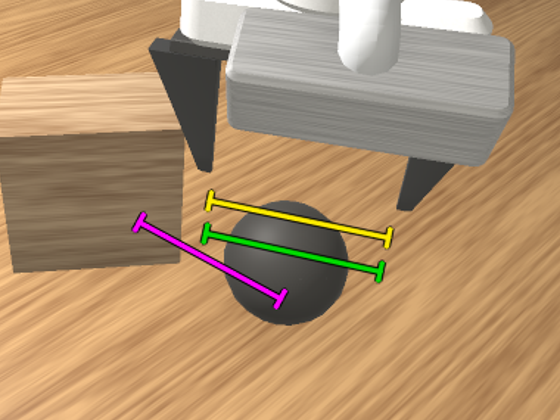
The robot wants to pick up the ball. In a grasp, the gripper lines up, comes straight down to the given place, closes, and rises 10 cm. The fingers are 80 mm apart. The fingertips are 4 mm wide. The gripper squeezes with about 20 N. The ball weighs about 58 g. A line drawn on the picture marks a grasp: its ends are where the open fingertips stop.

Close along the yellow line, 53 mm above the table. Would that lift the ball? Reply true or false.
false
